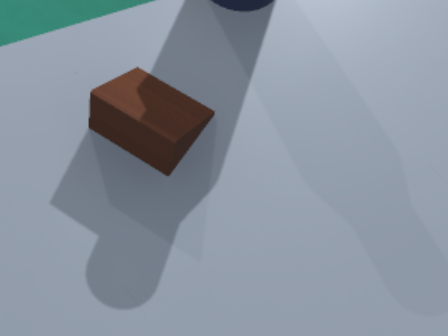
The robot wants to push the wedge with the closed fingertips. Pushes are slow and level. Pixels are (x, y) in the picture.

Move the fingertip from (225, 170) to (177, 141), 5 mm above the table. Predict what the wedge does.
It slides along with almost no turn.
